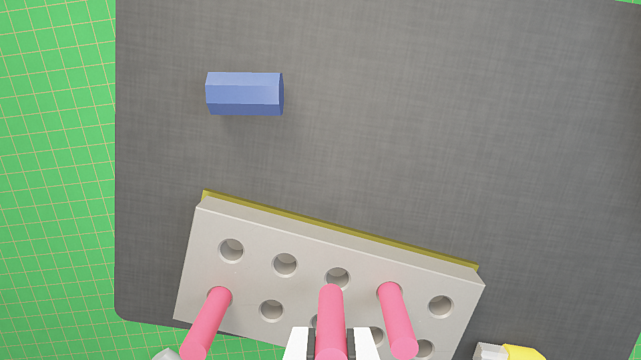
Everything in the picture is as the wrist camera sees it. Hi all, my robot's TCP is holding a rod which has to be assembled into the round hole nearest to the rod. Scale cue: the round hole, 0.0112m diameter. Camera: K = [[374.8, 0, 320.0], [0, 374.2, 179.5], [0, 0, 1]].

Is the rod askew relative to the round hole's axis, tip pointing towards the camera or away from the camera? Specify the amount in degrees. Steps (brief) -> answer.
If it were straight, the rod would be seen about 33° from end-on
It's seen about 24° from end-on
Its tail end leans 33 - 24 = 9° towards the camera, so its tip points away from the camera
=> 9° away
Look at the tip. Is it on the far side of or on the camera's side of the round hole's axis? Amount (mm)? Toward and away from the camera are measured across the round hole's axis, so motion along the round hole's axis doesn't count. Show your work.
Tip at [330, 295], round hole at [337, 279]
Gap along the axis ≈ 13.0 mm
Pushed straight in, it lands at [330, 279]
Its miss has a component of 0.2 px away from the camera
Scale that way ≈ 1.83 px/mm
Offset = 0.2 / 1.83 = 0.1 mm
=> 0.1 mm to the far side
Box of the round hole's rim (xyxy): [326, 269, 348, 289]
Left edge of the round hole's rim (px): [326, 279]
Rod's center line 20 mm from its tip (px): [330, 316]
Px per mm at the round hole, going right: 2.1
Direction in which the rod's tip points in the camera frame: [0.03, -0.12, 0.99]
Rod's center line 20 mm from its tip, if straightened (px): [331, 323]
